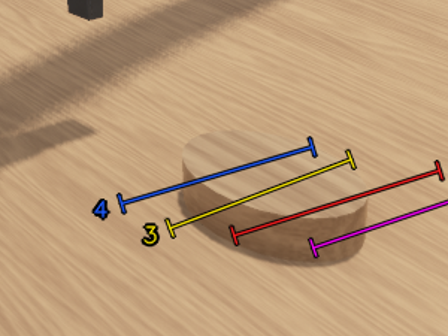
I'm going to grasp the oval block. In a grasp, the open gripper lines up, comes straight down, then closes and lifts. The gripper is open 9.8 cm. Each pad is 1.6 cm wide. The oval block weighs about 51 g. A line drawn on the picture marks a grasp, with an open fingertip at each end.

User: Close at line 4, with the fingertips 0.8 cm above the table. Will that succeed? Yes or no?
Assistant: Yes
